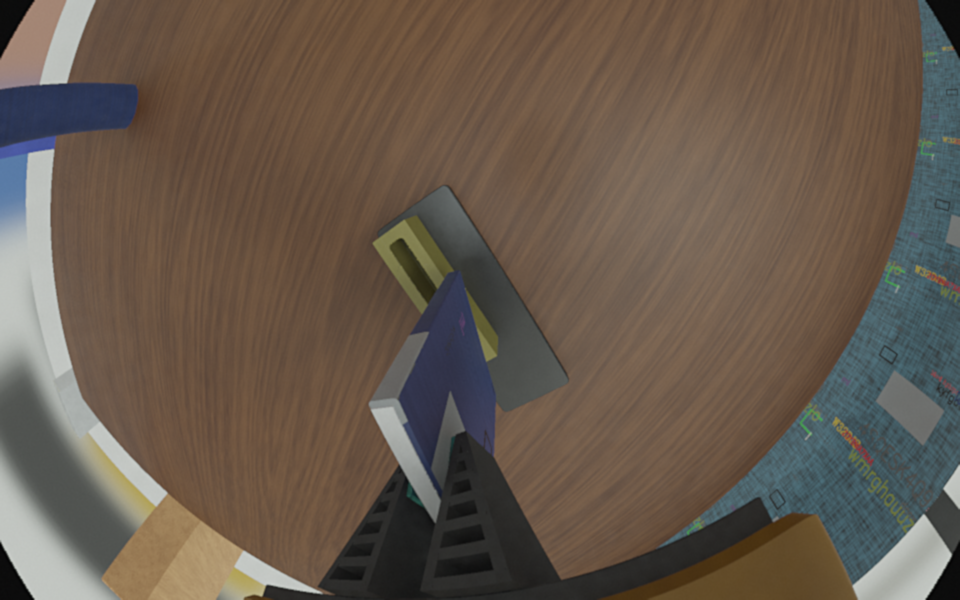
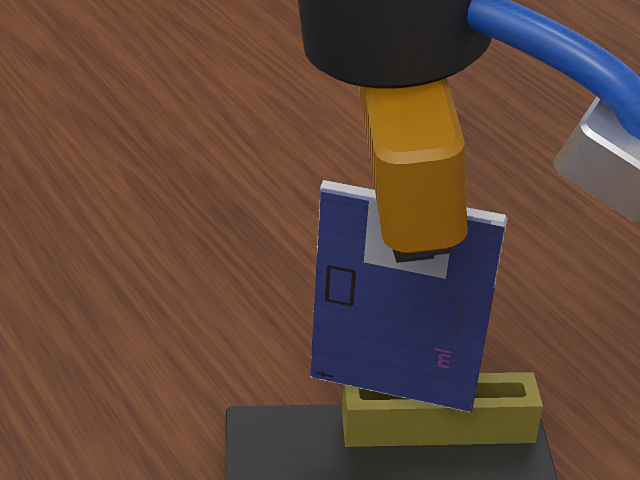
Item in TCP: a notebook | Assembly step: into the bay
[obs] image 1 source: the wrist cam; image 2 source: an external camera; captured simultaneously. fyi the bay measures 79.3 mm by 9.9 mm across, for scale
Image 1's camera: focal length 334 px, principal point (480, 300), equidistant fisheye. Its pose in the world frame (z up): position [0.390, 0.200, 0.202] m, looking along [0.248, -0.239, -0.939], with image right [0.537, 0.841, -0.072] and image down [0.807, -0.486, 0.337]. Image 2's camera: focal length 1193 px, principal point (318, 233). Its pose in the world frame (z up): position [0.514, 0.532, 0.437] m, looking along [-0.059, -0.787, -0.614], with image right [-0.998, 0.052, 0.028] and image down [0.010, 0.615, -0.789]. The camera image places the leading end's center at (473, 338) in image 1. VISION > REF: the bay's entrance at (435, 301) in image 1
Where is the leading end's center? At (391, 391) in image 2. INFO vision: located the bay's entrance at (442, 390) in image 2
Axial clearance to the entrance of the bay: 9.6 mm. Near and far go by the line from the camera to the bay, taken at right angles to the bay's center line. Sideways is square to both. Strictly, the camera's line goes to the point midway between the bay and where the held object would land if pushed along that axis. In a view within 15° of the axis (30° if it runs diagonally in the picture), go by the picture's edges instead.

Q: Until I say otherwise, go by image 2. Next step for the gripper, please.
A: Roll the notebook 18° counterclockwise, as seen from its back end. Move the notebook 24 mm right and 14 mm farther from the camera. Then slide it straight in.

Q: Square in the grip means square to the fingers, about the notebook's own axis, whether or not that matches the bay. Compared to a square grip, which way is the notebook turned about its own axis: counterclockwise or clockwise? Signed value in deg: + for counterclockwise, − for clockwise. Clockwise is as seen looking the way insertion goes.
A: -18
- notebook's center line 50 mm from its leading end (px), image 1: (464, 390)
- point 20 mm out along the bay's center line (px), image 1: (427, 315)
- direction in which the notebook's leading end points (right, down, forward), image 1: [0.06, -0.31, 0.95]
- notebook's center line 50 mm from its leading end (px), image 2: (400, 312)
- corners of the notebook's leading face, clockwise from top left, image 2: (313, 370), (472, 404), (470, 412), (311, 377)
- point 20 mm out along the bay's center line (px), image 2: (446, 360)
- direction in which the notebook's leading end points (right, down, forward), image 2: [-0.04, 0.77, 0.63]
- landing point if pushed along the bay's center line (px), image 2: (389, 405)
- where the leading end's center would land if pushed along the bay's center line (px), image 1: (474, 330)

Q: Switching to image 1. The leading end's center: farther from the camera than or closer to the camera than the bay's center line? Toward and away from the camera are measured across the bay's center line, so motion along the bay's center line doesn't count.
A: farther

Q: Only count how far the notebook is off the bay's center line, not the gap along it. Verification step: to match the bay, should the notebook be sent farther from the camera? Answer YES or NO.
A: NO
